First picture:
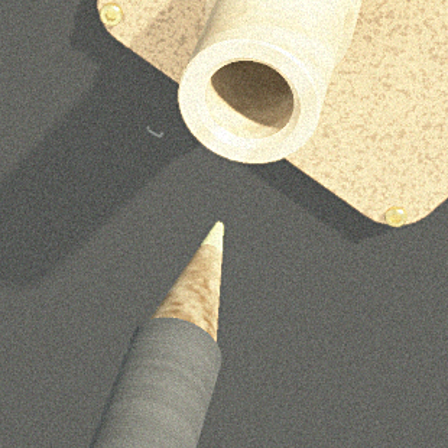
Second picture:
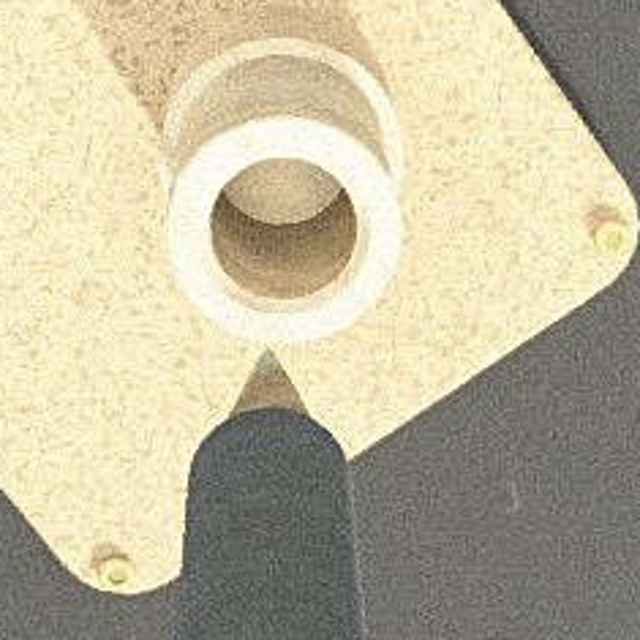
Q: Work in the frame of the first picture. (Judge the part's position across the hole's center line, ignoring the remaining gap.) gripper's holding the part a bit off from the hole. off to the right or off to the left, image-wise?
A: to the right
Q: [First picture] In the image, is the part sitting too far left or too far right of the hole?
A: Right
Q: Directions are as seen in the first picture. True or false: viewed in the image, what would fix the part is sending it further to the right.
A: False
